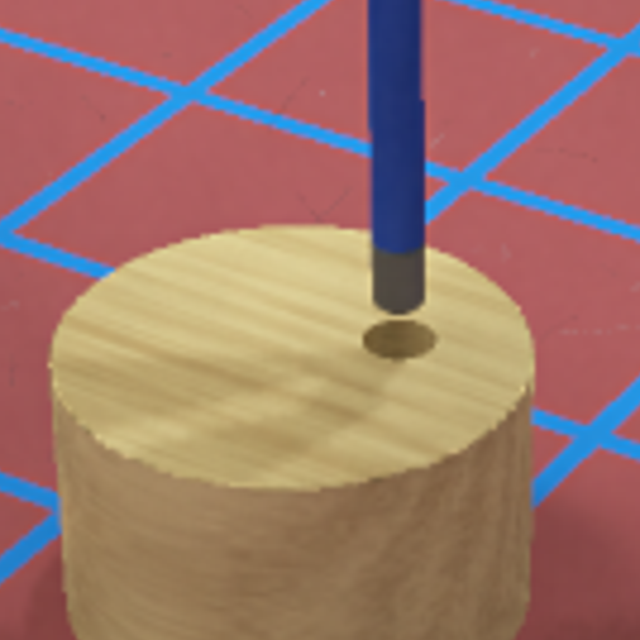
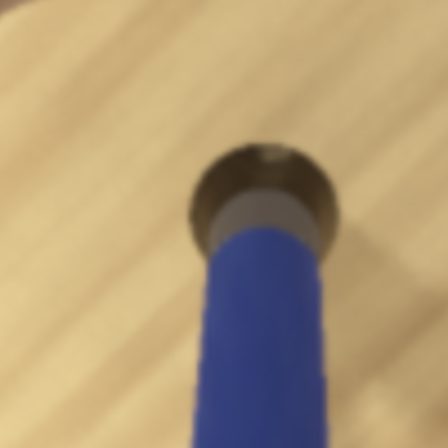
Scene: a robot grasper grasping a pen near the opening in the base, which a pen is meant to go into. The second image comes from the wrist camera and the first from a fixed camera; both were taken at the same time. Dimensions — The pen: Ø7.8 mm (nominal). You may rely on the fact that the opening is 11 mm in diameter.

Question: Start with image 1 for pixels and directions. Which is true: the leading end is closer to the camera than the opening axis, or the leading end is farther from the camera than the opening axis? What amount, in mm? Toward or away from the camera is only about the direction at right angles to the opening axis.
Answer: 0 mm
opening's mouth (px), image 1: (399, 339)
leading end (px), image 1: (398, 304)
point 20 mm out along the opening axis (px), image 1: (398, 222)
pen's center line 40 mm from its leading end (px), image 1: (395, 63)
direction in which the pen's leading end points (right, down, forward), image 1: [-0.05, 0.81, 0.58]
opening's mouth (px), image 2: (264, 216)
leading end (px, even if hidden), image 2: (264, 239)
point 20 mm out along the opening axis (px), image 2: (263, 293)
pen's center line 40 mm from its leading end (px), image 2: (260, 423)
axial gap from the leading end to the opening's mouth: 6 mm
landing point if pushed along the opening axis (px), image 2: (264, 217)
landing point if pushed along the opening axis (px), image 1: (399, 339)
